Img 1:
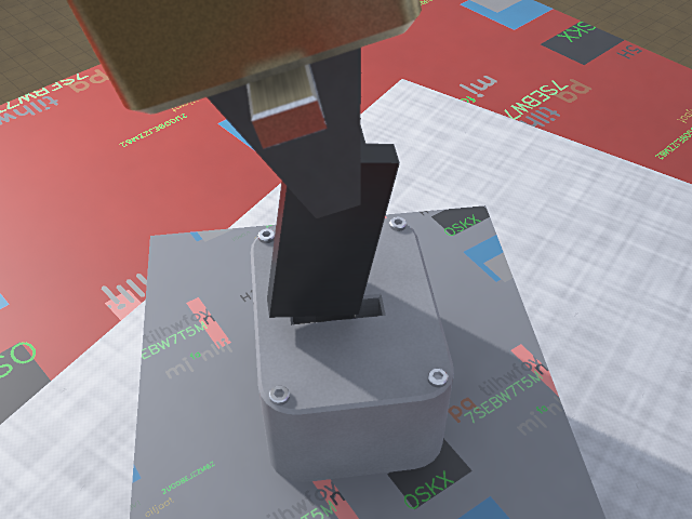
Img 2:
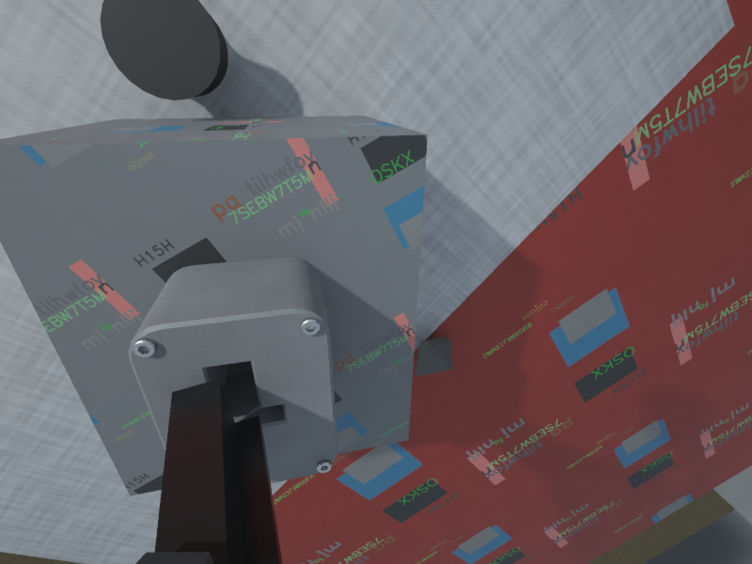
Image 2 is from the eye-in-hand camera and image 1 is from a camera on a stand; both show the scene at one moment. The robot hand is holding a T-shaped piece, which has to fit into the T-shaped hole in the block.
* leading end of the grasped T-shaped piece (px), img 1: (308, 281)
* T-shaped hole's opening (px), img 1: (333, 285)
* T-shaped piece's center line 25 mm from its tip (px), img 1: (319, 221)
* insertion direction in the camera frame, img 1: [0.00, 0.69, 0.72]
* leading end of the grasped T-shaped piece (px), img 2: (208, 416)
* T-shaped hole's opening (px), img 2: (236, 399)
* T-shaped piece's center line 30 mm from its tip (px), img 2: (209, 523)
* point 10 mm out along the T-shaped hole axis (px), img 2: (232, 426)
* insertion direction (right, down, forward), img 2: [-0.22, -0.45, 0.87]
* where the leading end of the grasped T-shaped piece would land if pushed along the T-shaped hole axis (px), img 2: (211, 406)
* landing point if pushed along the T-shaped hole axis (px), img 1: (309, 290)
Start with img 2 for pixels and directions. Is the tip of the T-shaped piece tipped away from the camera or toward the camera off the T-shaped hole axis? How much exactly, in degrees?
toward, 1 deg
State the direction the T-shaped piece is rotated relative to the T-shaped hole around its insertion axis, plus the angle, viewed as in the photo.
counterclockwise, 2°
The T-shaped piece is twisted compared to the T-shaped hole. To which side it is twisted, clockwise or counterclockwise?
Counterclockwise
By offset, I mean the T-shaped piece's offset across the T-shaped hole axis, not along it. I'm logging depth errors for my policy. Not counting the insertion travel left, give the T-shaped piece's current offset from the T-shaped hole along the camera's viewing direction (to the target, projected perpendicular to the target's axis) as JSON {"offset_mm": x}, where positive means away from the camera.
{"offset_mm": 3.1}
